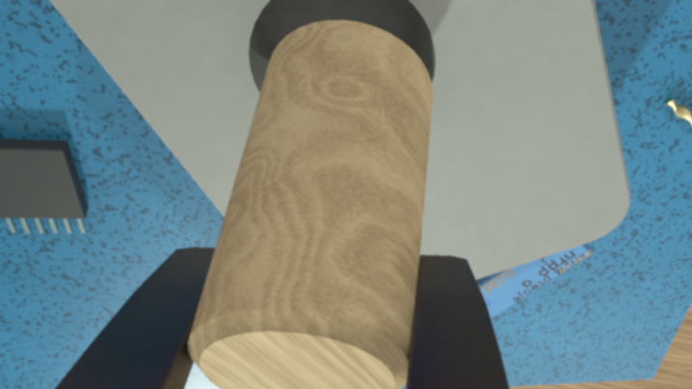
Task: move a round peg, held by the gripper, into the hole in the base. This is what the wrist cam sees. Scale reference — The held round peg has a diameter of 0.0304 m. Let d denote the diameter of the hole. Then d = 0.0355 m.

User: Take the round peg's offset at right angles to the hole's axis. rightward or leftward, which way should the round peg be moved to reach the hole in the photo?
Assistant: leftward

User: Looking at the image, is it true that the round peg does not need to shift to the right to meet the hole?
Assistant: Yes

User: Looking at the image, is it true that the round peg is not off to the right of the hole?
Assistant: No

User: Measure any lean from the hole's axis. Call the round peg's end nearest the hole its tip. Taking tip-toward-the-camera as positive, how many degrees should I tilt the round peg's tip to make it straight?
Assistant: -11 degrees

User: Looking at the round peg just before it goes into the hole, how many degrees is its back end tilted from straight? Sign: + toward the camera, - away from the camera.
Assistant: -11°

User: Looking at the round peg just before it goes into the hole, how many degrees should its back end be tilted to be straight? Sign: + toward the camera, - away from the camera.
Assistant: +11°

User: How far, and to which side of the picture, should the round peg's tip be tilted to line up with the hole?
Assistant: 9° to the left

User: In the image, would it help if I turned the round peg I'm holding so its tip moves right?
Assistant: No

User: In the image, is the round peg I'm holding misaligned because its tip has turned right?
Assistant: Yes
